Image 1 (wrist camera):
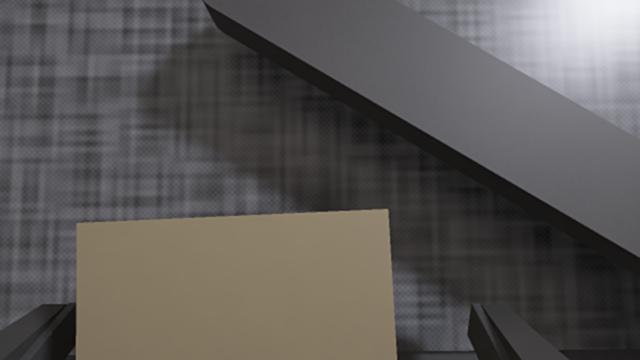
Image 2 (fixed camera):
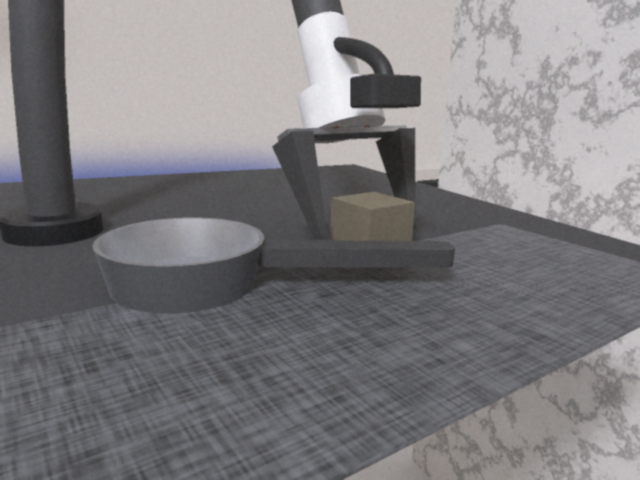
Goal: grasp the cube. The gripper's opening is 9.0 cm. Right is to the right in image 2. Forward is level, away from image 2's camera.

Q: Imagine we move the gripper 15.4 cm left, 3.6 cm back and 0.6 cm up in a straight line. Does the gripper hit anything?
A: Yes.
